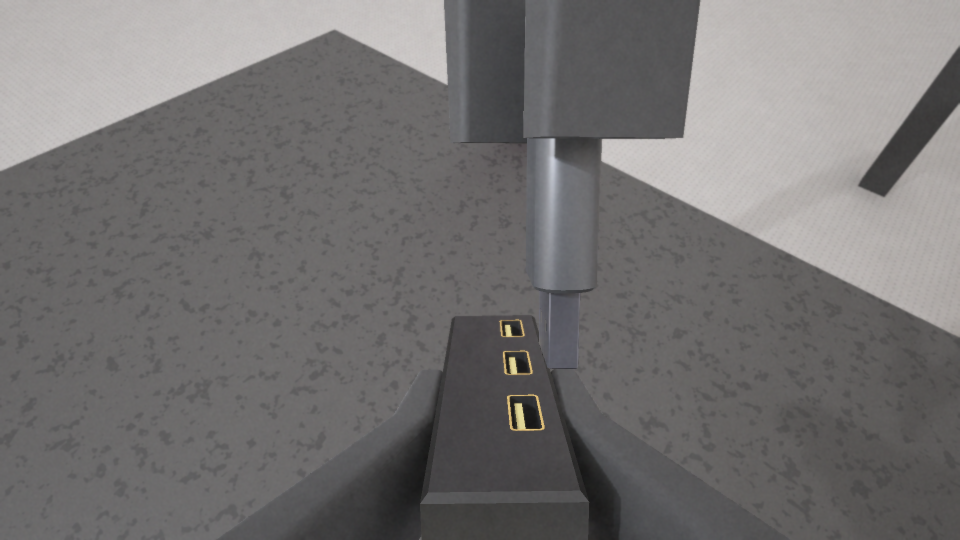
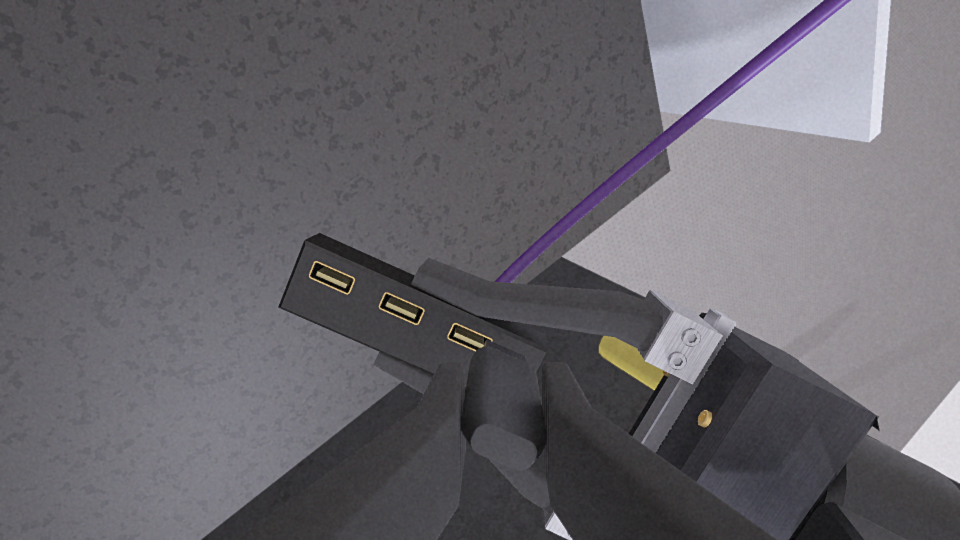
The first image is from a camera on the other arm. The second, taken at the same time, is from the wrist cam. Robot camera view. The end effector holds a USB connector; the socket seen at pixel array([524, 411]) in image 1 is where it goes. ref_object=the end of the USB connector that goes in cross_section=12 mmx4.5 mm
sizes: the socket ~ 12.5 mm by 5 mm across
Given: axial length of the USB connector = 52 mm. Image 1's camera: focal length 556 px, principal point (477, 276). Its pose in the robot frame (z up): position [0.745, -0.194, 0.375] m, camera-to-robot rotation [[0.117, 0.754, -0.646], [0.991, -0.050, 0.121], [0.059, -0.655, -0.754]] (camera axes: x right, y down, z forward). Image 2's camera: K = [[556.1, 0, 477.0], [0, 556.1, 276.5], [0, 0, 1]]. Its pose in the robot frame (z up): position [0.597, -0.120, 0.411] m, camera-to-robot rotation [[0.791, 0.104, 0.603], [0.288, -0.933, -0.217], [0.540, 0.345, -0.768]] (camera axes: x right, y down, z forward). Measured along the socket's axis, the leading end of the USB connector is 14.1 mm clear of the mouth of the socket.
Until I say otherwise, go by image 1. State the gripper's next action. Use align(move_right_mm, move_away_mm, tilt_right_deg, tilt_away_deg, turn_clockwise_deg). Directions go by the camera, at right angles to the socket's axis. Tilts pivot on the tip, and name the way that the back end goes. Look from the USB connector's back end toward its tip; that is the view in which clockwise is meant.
align(-5.3, 8.2, 0, -2, 1)

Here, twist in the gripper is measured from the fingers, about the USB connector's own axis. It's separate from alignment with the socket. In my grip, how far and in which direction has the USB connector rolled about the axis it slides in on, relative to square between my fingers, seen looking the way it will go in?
25° clockwise

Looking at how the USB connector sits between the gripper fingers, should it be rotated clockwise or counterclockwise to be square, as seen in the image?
Counterclockwise

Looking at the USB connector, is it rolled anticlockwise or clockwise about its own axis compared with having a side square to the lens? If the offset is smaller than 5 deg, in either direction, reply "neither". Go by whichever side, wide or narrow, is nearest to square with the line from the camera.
Anticlockwise
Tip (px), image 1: (557, 355)
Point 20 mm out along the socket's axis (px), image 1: (524, 303)
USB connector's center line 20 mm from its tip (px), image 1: (560, 228)
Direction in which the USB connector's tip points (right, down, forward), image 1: [0.01, 0.98, 0.21]
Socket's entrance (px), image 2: (469, 338)
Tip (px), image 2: (502, 354)
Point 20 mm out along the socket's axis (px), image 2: (467, 363)
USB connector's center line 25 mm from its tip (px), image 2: (503, 389)
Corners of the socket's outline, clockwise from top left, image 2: (454, 323), (491, 340), (485, 354), (447, 337)
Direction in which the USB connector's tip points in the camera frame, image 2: [0.04, -0.20, 0.98]
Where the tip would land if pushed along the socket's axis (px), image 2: (501, 338)
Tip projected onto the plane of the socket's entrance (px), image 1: (555, 436)
